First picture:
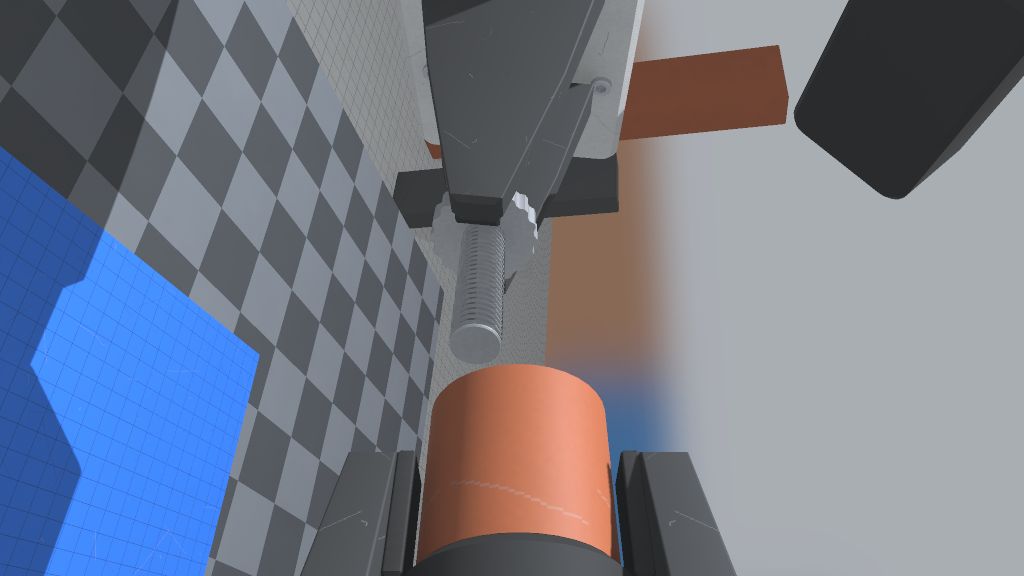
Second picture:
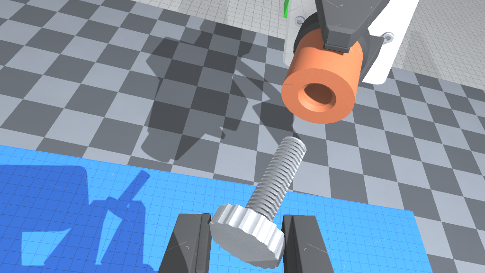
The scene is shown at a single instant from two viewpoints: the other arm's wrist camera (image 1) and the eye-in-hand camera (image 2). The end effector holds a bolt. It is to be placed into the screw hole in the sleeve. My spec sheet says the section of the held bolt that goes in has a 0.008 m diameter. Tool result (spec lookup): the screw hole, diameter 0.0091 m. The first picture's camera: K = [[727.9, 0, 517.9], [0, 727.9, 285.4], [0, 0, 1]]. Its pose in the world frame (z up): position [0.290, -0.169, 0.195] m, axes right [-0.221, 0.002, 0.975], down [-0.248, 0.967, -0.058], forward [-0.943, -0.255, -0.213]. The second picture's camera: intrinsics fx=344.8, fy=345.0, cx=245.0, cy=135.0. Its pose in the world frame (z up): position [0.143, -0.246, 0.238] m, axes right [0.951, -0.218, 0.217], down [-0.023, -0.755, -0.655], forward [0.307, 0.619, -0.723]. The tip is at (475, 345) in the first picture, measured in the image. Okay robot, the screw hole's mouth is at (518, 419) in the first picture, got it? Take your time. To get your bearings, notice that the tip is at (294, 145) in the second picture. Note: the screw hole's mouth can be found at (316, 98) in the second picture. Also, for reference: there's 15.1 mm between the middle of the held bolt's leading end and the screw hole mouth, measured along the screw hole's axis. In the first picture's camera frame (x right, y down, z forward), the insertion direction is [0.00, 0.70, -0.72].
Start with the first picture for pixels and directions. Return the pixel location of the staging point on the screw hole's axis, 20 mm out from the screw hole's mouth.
(518, 308)

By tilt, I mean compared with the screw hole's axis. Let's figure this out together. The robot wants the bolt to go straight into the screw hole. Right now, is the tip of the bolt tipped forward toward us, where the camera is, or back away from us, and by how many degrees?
Forward toward us, 8 degrees.

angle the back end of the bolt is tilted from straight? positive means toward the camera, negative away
-8°

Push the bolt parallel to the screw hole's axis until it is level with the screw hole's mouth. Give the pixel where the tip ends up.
(470, 431)

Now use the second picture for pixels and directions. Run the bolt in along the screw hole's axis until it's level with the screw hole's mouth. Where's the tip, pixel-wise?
(305, 110)

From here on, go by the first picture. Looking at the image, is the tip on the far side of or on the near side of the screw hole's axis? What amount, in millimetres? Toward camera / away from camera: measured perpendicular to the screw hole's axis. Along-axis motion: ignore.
3.0 mm to the far side

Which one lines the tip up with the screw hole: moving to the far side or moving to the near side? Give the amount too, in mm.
3.0 mm to the near side

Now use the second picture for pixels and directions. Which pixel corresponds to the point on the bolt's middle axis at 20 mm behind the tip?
(266, 199)

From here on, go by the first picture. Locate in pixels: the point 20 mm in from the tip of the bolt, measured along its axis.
(481, 268)

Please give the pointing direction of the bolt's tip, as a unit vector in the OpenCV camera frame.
[0.00, 0.59, -0.81]

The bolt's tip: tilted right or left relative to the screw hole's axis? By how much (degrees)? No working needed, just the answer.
1° left

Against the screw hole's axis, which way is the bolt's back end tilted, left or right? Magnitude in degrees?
1° right

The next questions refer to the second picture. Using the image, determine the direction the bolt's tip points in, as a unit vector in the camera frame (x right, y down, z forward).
[0.45, -0.69, 0.57]

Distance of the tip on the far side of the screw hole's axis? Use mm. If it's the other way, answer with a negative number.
+6.5
